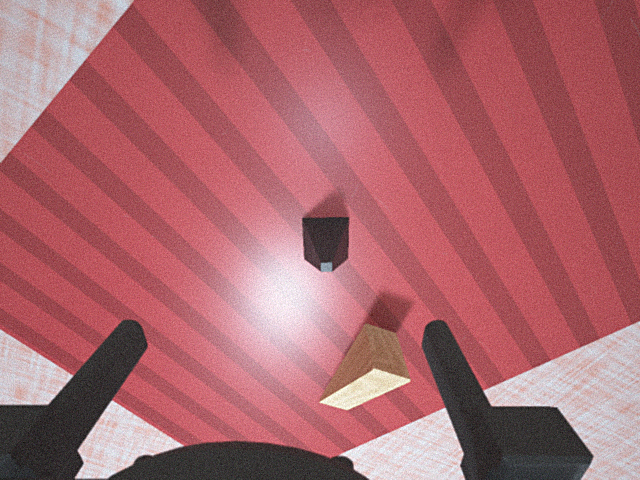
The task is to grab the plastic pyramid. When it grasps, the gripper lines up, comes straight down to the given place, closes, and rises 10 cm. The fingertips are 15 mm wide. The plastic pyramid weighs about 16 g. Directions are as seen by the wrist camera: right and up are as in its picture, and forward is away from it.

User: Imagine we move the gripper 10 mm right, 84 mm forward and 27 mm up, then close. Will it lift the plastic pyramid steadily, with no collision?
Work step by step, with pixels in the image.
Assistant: Open fingertips: (237, 251) and (393, 251)
Their height above the table: 24 mm
Way in: clear.
The fingers overlap it by 16 mm from their tips.
Width at the pads: 16 mm
Once gripped, the pads press on it about 20° from head-on.
Weight: about 16 g
Center of mass: (326, 246), 2 mm horizontally from the middle of where it's gripped
The pads can hold that.
Answer: Yes

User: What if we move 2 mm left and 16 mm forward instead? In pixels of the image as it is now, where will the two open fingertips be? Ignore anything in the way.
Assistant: (165, 320) and (403, 321)

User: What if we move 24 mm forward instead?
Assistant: (178, 316) and (403, 316)

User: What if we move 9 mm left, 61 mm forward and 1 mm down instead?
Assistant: (193, 302) and (370, 302)

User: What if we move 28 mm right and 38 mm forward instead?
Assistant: (249, 309) and (453, 309)

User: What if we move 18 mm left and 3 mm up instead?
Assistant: (98, 324) and (372, 325)

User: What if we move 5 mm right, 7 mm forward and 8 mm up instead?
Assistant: (171, 305) and (428, 305)

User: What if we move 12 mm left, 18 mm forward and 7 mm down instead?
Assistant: (144, 336) and (380, 336)
